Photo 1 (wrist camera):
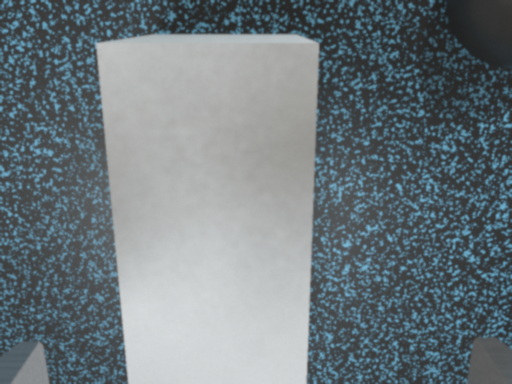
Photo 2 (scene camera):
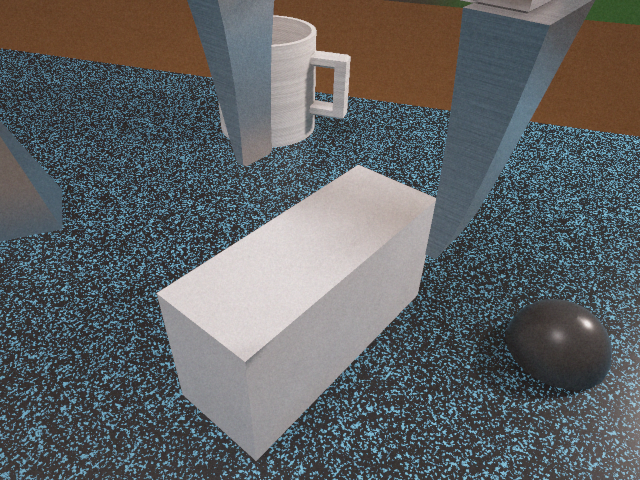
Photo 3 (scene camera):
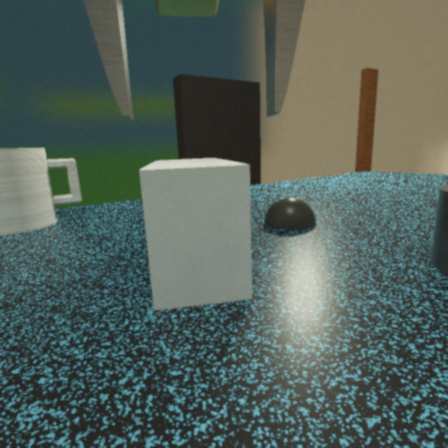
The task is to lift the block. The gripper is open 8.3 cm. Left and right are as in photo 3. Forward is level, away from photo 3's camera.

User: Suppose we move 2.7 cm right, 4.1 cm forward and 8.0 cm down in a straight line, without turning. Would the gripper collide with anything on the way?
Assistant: Yes
